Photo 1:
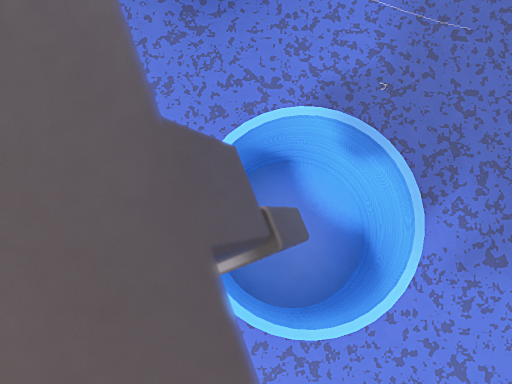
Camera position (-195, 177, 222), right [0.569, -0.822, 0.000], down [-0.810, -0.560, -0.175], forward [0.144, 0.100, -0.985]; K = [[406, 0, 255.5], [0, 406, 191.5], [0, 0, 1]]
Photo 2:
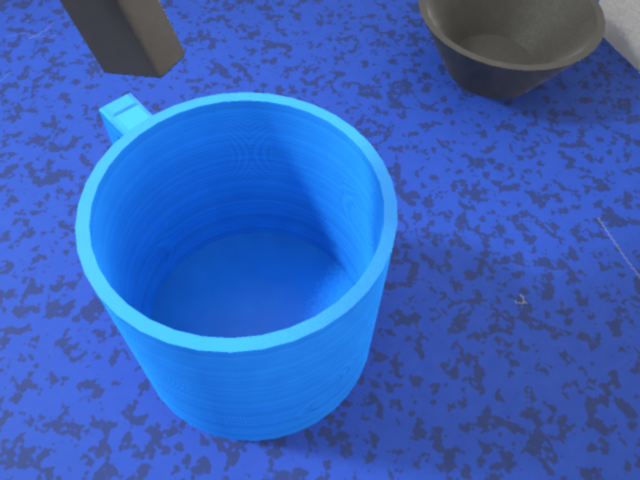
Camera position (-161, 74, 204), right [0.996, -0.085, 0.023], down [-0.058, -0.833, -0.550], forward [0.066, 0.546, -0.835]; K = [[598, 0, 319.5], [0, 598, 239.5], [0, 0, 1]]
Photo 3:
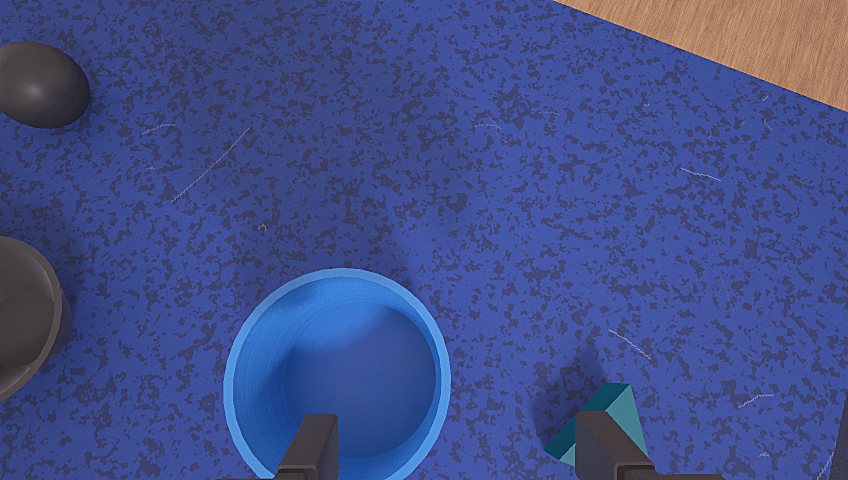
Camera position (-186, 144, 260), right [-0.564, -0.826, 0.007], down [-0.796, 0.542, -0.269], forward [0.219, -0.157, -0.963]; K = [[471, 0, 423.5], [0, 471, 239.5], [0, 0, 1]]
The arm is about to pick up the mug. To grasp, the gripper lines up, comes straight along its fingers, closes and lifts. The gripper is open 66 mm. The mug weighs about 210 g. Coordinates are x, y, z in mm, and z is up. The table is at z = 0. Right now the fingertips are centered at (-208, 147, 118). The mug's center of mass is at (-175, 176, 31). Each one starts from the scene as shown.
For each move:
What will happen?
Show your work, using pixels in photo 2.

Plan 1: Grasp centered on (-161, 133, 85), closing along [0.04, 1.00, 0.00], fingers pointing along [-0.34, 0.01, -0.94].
Open fingertips: (283, 195) and (286, 468)
Their height above the table: 85 mm
Way in: clear.
Between the pads: nothing. They close 7 mm short of it.
Answer: The fingers miss it, and close on air.

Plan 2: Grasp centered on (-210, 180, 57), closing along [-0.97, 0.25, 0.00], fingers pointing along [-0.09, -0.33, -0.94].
Open fingertips: (8, 205) and (221, 239)
Their height above the table: 57 mm
Way in: clear.
The fingers overlap it by 22 mm from their tips.
Width at the pads: 6 mm
Once gripped, the pads press on it about 10° from head-on.
Weight: about 210 g
Center of mass: (240, 273)
The pads can hold that.
Answer: It's held firmly, and lifts cleanly.

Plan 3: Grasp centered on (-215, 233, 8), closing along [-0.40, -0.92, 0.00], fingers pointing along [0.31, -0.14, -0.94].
Open fingertips: (105, 250) and (182, 132)
Their height above the table: 8 mm
Way in: clear.
The fingers overlap it by 17 mm from their tips.
They only catch its edge, so the first finger pushes it aside.
Answer: A finger catches its edge, and pushes it aside.

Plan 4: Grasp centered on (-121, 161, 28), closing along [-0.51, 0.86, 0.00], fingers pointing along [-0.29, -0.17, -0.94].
Open fingertips: (346, 236) and (474, 384)
Their height above the table: 28 mm
Way in: a finger hits the mug at (360, 159).
Answer: A finger hits the mug on the way in.
